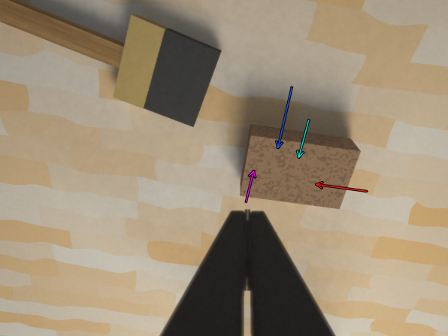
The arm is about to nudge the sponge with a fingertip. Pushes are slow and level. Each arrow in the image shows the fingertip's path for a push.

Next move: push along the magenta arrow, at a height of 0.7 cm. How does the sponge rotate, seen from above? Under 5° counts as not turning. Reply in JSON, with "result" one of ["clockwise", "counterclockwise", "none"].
{"result": "clockwise"}
